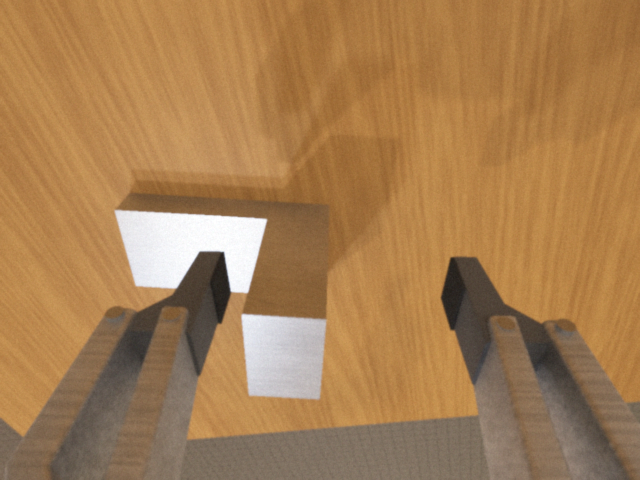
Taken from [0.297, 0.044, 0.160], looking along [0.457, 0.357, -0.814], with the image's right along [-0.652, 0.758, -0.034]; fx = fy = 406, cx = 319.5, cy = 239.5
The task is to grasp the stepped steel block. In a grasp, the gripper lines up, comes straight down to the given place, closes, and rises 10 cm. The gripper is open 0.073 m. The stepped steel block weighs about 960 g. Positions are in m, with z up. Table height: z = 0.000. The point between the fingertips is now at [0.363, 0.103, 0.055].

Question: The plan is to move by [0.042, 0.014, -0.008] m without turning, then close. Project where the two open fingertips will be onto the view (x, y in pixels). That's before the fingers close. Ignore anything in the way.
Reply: [205, 334] and [382, 339]

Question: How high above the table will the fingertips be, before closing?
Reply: 0.047 m

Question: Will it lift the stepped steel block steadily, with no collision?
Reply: Yes.
